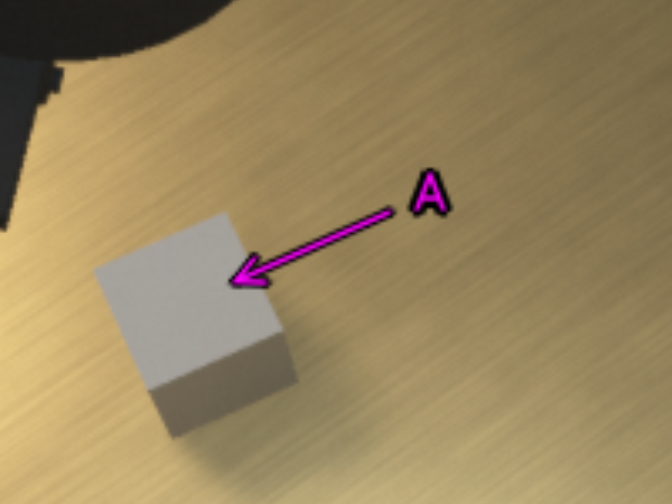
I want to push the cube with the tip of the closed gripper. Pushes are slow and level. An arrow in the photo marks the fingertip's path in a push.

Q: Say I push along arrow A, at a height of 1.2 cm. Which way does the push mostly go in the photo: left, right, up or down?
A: left

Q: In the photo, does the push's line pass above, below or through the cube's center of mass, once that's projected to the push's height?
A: Above it

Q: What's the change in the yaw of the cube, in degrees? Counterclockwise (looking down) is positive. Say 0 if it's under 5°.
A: 12
